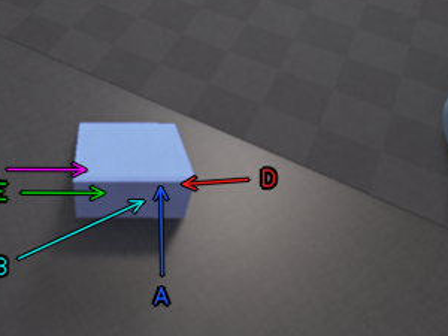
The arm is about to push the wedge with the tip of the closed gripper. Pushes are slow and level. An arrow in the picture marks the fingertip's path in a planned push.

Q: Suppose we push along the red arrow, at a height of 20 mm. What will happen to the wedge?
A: It slides, and turns clockwise by about 15° (seen from above).
